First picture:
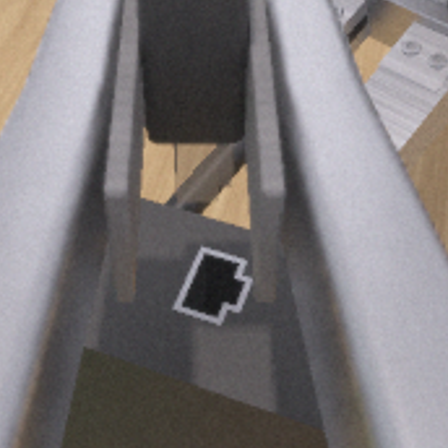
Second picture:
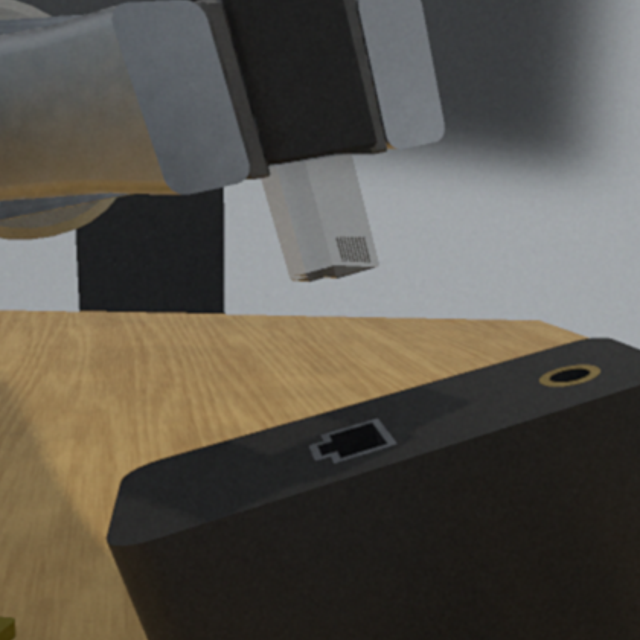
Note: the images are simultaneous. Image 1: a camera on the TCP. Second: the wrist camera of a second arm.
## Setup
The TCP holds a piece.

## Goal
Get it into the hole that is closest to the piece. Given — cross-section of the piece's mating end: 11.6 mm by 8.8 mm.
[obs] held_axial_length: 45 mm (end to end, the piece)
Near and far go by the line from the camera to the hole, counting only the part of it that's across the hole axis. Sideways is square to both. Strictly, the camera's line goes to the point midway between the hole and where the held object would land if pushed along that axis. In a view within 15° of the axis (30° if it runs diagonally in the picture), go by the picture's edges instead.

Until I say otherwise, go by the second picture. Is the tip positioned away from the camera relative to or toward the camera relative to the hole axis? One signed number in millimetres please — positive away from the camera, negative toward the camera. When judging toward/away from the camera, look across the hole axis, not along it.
-2.9

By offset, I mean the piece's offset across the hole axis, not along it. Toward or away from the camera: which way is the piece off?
Toward the camera

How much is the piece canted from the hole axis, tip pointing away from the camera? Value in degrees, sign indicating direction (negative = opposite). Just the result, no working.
1

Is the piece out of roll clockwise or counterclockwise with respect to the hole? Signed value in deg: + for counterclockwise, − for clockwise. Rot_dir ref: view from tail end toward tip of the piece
21

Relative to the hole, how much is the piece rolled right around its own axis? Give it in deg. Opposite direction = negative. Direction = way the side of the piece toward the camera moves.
21

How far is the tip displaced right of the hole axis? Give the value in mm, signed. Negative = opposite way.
3.3
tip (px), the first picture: [197, 175]
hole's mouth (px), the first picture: [210, 284]
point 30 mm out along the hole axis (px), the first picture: [207, 175]
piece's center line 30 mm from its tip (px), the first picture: [193, 32]
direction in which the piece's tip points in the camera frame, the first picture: [0.02, 0.74, 0.67]
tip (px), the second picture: [336, 271]
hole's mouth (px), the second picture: [357, 439]
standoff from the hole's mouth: 25.2 mm
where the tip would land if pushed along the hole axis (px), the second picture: [381, 439]
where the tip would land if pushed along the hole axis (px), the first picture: [201, 265]

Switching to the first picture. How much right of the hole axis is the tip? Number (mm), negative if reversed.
-1.5
